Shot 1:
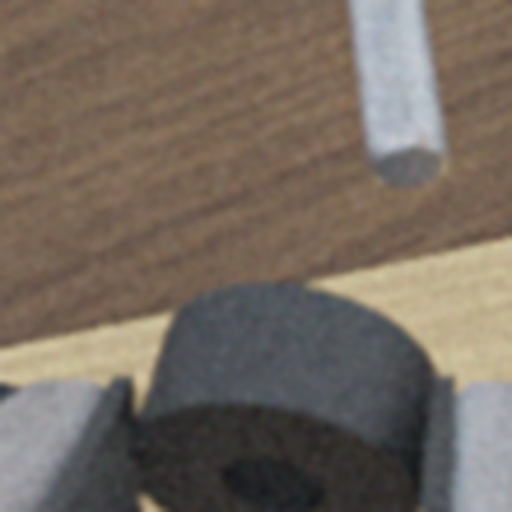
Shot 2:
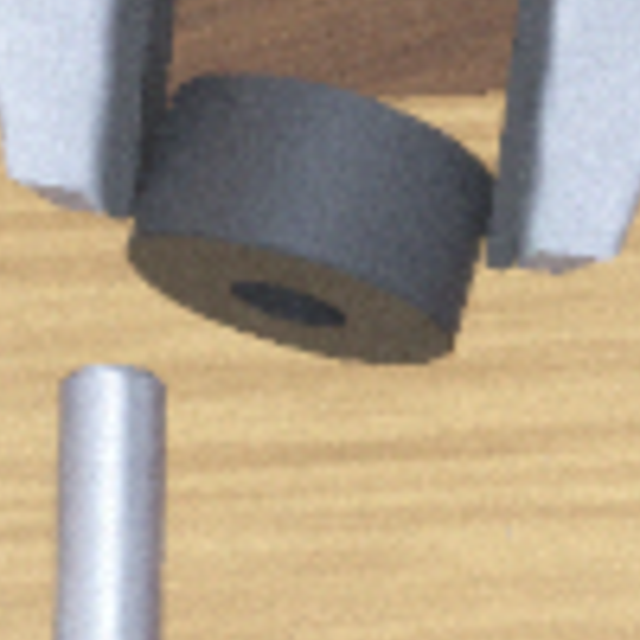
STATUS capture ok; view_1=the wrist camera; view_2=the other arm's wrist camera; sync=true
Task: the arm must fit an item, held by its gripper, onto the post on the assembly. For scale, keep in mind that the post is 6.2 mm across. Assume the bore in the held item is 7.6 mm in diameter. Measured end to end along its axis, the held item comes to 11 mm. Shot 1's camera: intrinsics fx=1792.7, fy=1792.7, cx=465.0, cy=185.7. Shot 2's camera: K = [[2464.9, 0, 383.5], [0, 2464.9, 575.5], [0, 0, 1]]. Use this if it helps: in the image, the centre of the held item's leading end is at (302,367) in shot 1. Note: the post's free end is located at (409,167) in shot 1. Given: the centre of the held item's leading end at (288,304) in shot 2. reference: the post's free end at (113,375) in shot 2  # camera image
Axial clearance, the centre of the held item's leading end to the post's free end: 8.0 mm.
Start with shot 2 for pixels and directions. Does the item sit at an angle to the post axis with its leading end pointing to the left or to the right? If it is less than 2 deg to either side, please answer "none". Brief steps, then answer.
Leading end at (288,304)
10 mm back along its center line: (332,157)
If it were straight, that would be at (289,152)
The difference has a component of 42.0 px to the right
At about 15.83 px/mm, that's 42.0 / 15.83 = 2.7 mm
Its tail end leans asin(2.7 / 10) = 16° that way, so its leading end points to the left
Answer: left

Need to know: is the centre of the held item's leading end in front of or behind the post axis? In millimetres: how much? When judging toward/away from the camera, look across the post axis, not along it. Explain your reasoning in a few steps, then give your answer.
Shot 2: leading end at (288,304), post at (113,375)
Shot 1: leading end at (302,367), post at (409,167)
Let g be the gap along the axis, d the offset away from shot 2's camera, and s the offset to the right in shot 2
s ≈ 10.4 mm
In shot 2 it looks 4.7 mm out along the axis: 0.96 g - 0.27 d + 0.01 s = 4.7
In shot 1 it looks 13.8 mm out along the axis: 0.75 g + 0.66 d + 0.01 s = 13.8
Solving: g = 8.1 mm, d = 11.6 mm
Answer: 11.6 mm behind
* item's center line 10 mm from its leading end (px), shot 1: (274,480)
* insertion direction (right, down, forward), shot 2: [0.00, 0.98, -0.19]
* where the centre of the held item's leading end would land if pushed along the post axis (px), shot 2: (287,429)
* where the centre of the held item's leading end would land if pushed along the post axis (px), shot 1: (295,283)
